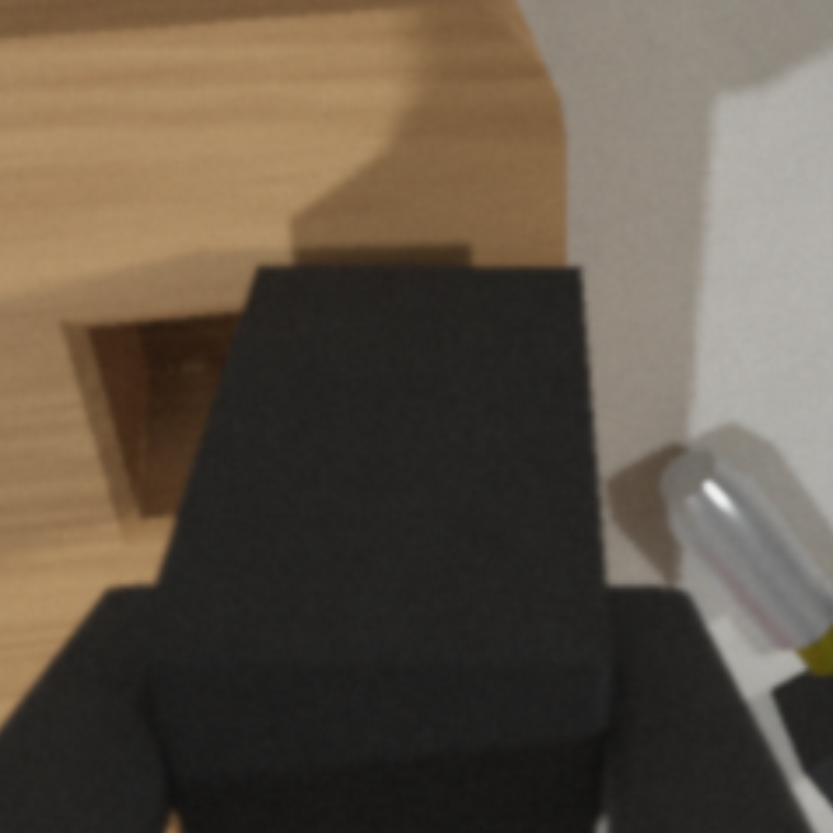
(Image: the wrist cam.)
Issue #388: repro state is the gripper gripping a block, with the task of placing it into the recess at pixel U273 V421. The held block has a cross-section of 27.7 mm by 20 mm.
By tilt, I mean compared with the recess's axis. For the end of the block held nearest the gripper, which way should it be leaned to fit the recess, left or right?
right

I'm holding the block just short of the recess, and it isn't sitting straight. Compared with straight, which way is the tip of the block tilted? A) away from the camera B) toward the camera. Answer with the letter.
A

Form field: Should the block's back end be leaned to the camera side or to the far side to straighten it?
The back end should be leaned 3° to the far side.

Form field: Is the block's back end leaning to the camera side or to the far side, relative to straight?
The back end leans 3° to the camera side.

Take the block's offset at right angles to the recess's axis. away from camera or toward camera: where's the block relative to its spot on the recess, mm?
toward camera, 9.7 mm

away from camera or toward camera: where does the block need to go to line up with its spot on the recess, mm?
away from camera, 9.7 mm

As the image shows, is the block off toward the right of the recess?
Yes

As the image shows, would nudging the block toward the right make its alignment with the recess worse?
Yes

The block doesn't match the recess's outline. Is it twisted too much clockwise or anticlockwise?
clockwise

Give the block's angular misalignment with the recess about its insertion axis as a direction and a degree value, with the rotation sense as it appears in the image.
clockwise 2 deg

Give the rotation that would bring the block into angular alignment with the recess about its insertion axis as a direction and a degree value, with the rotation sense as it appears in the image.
anticlockwise 2 deg
